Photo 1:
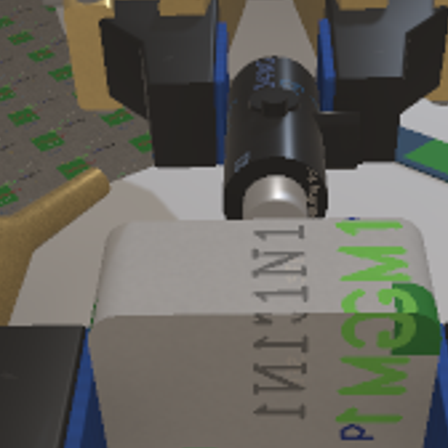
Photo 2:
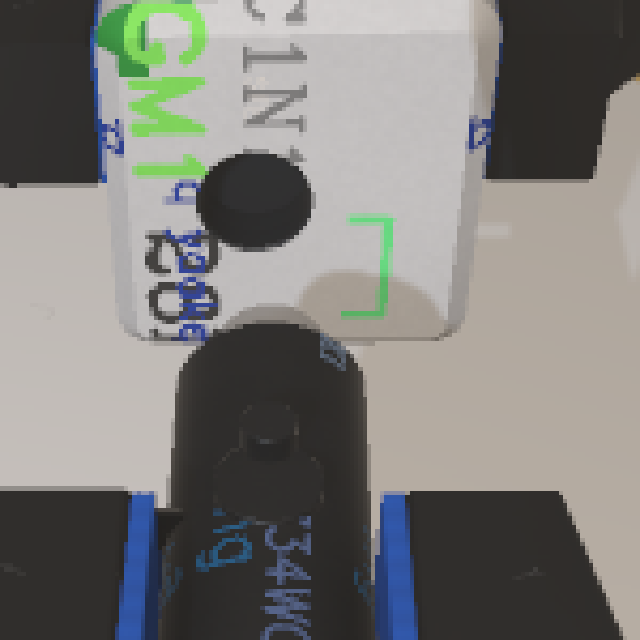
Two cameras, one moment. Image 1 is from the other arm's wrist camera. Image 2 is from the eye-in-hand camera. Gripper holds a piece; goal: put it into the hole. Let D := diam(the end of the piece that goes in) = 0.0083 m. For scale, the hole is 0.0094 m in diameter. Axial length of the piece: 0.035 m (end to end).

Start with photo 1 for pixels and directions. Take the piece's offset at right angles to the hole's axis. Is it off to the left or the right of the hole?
left
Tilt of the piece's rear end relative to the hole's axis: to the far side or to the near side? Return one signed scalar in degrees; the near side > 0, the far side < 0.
-3
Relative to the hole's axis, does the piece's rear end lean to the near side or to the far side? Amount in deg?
far side, 3 degrees
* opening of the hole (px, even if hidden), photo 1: [291, 332]
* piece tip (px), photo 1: [275, 227]
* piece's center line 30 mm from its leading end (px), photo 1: [273, 115]
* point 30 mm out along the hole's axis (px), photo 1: [285, 181]
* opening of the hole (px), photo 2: [254, 203]
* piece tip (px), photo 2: [271, 345]
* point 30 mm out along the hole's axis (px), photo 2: [248, 440]
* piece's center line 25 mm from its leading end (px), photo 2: [267, 600]
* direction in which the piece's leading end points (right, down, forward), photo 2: [0.06, -0.75, 0.65]
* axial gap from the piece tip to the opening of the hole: 19.5 mm
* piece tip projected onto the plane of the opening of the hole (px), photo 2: [272, 200]
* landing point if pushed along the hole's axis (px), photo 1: [277, 330]
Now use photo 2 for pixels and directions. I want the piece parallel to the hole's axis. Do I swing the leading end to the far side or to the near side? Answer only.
far side
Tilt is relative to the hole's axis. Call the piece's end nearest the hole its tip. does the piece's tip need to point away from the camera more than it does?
yes
